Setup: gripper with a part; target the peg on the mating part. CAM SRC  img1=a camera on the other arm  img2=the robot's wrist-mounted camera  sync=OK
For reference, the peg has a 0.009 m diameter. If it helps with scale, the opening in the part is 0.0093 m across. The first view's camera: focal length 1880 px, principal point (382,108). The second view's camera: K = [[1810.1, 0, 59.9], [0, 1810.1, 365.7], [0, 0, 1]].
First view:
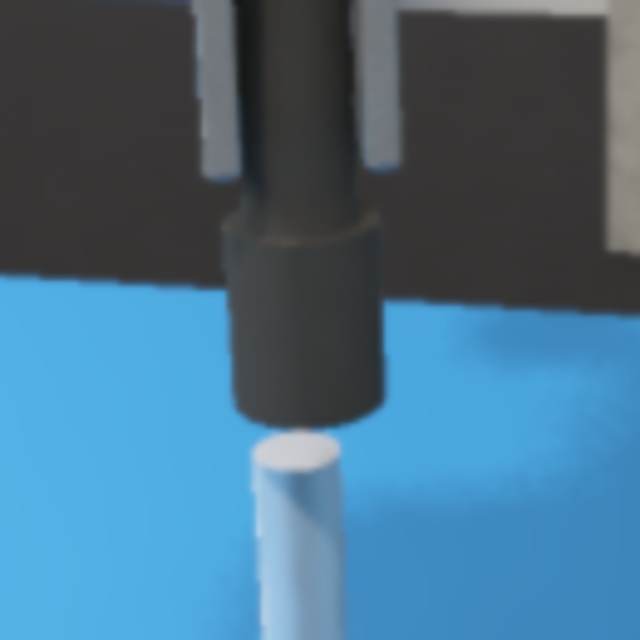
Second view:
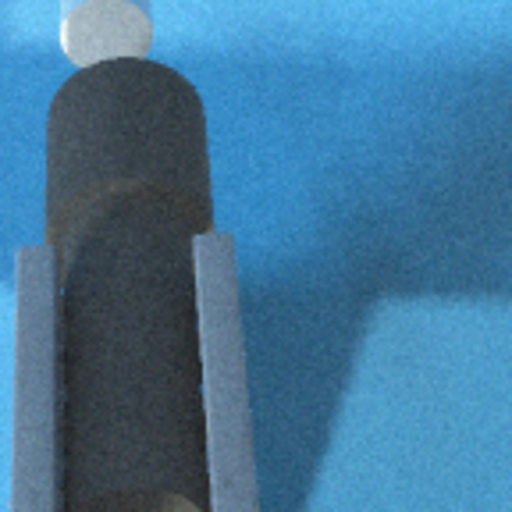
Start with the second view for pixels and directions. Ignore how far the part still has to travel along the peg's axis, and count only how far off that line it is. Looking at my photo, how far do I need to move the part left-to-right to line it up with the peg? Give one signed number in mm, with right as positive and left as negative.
-2 mm
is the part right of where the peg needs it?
yes
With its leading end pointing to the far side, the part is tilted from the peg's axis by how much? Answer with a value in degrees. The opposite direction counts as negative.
2
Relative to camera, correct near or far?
Near
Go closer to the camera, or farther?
Closer.
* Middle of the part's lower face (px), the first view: (310,400)
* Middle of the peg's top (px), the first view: (296,450)
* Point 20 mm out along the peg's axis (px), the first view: (287,268)
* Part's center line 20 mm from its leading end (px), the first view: (300,208)
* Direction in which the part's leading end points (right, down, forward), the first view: [0.04, 0.97, 0.25]
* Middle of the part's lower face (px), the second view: (126,122)
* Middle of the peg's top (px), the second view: (106,36)
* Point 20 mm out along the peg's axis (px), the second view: (109,164)
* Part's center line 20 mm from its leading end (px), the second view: (129,255)
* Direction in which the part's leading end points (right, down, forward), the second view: [0.01, -0.68, 0.73]
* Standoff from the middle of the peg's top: 0.008 m
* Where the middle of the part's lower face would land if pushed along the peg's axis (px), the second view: (124,75)
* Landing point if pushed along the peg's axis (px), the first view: (313,470)
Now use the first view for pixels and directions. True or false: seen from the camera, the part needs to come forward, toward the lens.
False
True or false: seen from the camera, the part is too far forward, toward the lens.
True
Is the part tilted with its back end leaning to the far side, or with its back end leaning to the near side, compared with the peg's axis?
Far side
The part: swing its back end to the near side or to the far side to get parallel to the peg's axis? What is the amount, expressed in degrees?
2° to the near side
